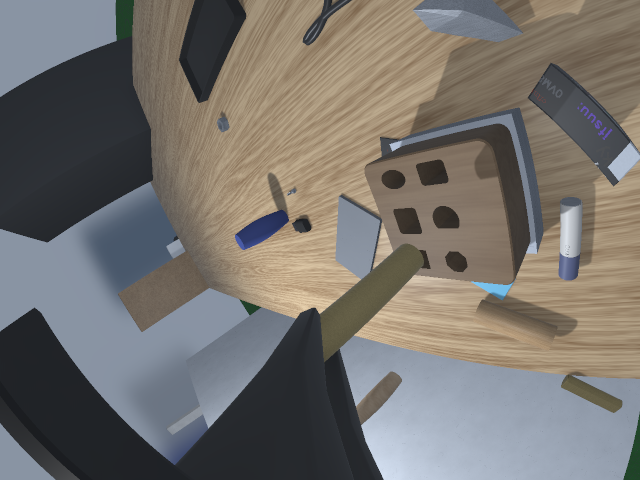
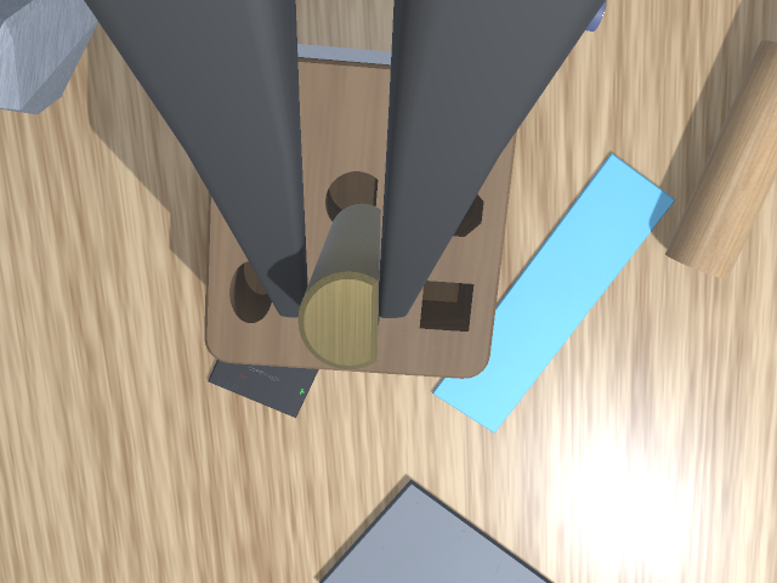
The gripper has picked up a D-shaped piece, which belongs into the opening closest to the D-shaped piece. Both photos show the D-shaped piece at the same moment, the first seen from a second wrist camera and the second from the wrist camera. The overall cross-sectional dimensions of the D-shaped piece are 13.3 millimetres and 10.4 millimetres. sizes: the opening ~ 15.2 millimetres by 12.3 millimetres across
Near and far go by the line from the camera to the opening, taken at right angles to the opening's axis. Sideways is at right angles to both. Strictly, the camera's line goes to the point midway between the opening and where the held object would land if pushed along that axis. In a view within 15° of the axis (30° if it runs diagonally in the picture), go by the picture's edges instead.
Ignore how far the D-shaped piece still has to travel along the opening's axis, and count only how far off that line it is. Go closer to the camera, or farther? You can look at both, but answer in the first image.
Closer.
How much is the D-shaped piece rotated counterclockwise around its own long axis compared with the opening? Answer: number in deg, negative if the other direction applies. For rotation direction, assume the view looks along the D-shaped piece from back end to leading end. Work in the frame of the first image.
4
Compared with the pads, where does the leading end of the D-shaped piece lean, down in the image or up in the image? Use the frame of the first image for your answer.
down
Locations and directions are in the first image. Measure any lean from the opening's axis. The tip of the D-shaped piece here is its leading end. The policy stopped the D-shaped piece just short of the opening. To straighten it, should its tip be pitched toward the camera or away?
Its tip should be pitched toward the camera.
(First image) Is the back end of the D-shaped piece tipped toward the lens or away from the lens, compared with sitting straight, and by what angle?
Toward the lens, 3°
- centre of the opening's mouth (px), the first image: (445, 219)
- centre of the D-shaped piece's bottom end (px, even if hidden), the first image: (411, 256)
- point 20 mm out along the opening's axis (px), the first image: (426, 240)
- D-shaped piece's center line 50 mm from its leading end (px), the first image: (328, 332)
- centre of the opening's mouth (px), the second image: (356, 202)
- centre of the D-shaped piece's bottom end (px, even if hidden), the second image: (362, 235)
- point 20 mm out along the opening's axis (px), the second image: (356, 217)
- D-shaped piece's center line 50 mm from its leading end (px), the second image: (353, 290)
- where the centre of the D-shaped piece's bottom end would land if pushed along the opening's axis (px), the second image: (361, 208)
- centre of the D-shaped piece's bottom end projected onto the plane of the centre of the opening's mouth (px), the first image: (444, 222)
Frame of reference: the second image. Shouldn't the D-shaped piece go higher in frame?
Yes
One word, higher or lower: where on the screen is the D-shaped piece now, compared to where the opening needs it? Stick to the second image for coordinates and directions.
lower
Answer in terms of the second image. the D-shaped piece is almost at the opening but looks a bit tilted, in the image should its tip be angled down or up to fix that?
its tip should be angled up.
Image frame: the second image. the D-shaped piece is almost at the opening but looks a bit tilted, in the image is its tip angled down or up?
its tip is angled down.
